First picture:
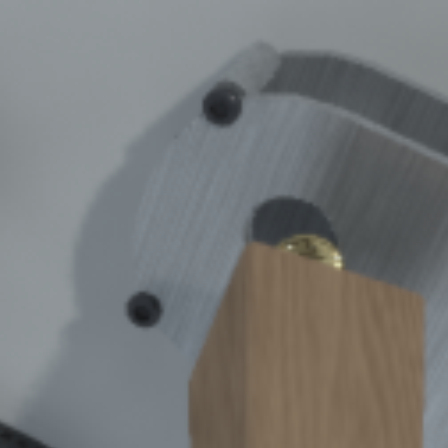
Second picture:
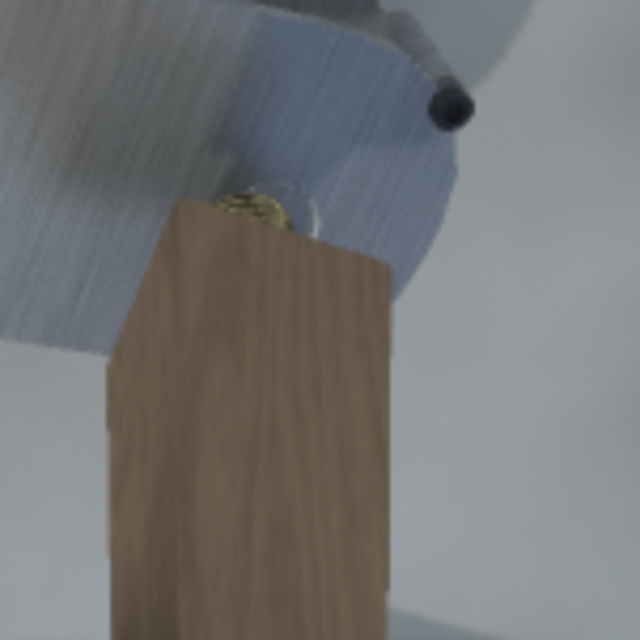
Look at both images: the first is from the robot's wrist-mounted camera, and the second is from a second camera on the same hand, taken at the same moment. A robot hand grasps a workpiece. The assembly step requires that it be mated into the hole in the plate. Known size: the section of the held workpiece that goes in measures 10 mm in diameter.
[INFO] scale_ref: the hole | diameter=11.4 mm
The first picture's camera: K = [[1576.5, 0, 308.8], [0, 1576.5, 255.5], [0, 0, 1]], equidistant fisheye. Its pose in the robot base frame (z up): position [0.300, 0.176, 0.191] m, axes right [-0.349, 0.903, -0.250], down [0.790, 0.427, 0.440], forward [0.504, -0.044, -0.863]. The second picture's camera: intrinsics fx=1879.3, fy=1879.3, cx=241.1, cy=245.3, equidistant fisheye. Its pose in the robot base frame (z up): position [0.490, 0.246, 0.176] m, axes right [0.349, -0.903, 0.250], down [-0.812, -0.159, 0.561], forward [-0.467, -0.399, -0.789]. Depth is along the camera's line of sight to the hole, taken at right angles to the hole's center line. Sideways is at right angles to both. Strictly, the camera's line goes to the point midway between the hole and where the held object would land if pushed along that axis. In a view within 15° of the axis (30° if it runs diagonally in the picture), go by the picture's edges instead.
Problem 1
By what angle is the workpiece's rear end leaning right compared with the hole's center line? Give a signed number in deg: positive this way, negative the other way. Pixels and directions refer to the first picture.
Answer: +15
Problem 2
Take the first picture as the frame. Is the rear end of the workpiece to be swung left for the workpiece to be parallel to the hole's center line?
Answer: Yes
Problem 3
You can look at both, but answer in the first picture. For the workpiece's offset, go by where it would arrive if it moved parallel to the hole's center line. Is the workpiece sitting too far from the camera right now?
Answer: Yes
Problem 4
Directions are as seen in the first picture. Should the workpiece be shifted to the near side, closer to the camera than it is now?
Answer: Yes
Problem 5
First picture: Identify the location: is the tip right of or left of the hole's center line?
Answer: Right
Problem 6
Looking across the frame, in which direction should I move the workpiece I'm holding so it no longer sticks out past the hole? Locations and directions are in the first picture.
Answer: To the left.
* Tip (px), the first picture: [305, 266]
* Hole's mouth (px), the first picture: [290, 239]
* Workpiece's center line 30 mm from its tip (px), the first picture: [305, 411]
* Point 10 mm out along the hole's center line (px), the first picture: [268, 275]
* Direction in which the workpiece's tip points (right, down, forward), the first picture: [0.00, -0.52, 0.86]
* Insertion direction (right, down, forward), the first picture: [0.25, -0.44, 0.86]
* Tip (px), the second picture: [246, 231]
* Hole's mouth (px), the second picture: [264, 232]
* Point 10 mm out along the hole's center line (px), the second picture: [289, 286]
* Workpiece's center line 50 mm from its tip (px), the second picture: [247, 544]
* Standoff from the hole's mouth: 0.25 cm
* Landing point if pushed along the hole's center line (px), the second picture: [240, 218]
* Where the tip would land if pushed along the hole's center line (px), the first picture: [310, 258]
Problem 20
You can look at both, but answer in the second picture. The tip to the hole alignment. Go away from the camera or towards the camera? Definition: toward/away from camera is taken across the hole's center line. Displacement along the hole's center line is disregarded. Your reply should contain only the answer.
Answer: Away
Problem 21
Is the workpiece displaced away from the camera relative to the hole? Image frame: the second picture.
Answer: No
